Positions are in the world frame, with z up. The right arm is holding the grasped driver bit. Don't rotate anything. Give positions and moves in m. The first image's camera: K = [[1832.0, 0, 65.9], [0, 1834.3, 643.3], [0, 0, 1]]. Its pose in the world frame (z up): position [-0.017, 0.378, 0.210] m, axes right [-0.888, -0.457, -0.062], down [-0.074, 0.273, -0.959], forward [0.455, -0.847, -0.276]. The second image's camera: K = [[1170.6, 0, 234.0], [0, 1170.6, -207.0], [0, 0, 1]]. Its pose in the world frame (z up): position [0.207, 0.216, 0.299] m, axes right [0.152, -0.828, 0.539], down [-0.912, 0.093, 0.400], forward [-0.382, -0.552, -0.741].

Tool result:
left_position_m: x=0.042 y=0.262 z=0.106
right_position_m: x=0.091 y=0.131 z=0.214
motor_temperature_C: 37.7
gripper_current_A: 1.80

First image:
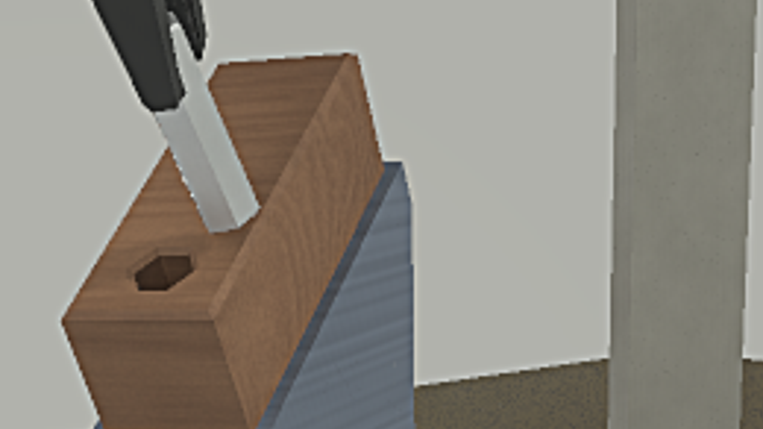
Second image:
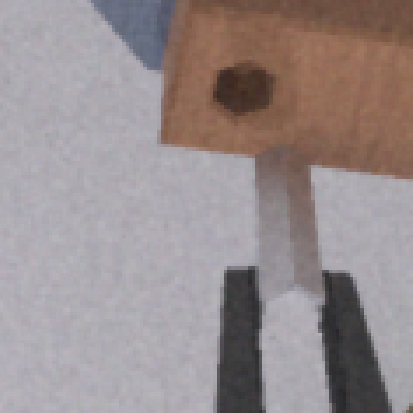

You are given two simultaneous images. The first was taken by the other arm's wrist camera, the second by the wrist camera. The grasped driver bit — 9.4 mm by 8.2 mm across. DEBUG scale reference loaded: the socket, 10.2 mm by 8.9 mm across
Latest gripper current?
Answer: 1.80 A

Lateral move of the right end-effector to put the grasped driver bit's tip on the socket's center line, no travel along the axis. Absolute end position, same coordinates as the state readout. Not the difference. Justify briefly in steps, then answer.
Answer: Now at x=0.091 y=0.131 z=0.214
Move by x=0.010 y=0.006 z=-0.004
x: 0.091 + 0.010 = 0.101
y: 0.131 + 0.006 = 0.137
z: 0.214 - 0.004 = 0.210
Answer: x=0.101 y=0.137 z=0.210
